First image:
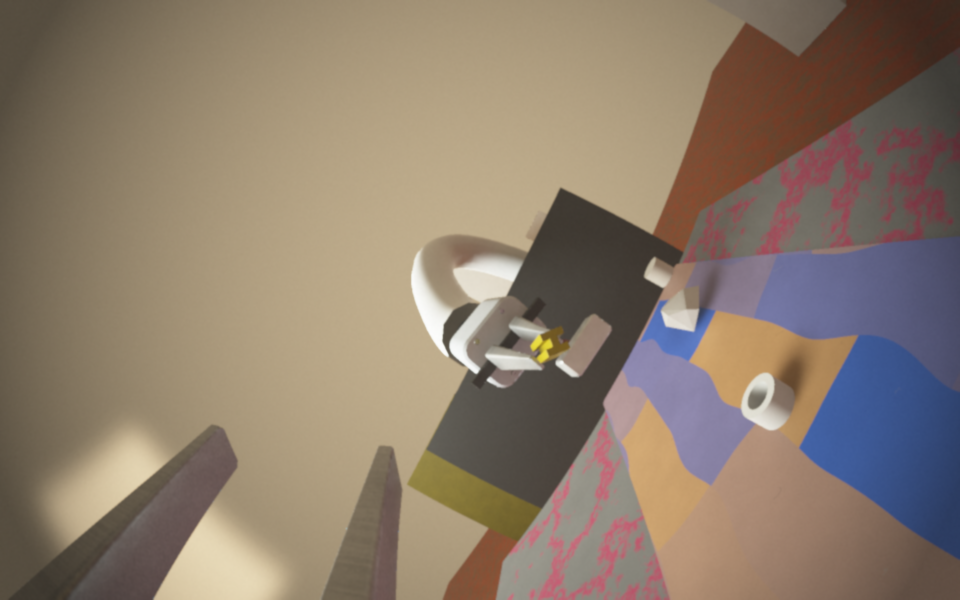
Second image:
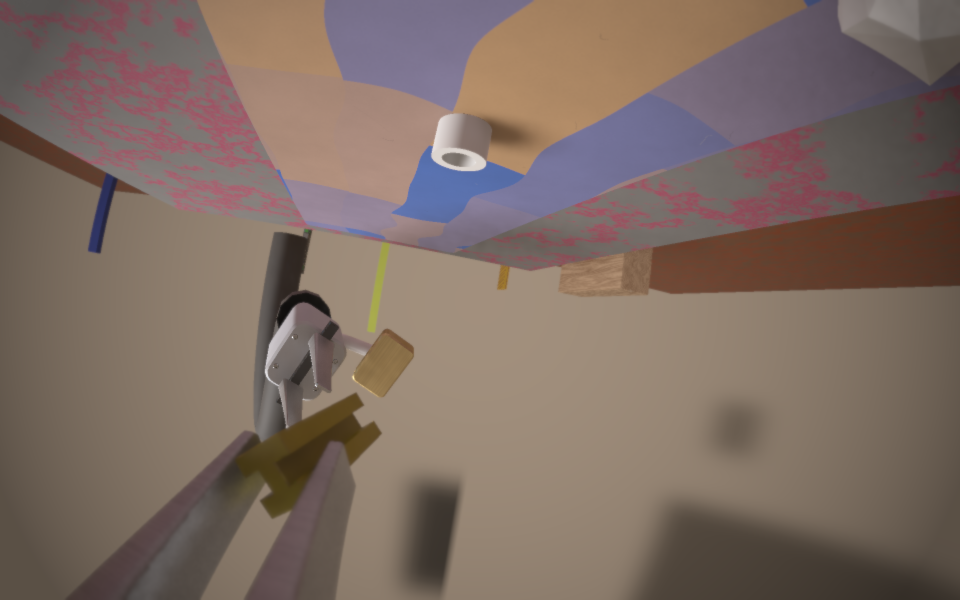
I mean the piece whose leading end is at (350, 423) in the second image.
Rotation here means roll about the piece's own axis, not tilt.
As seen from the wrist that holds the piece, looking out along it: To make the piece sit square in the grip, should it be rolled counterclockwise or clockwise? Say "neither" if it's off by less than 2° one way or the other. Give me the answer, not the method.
clockwise

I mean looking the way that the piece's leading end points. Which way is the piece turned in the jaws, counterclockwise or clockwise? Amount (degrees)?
counterclockwise, 31°

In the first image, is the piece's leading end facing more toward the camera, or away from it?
toward

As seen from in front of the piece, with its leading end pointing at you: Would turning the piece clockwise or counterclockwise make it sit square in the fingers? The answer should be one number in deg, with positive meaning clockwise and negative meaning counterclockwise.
-31

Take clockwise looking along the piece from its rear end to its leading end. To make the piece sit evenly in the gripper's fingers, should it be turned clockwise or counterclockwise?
clockwise
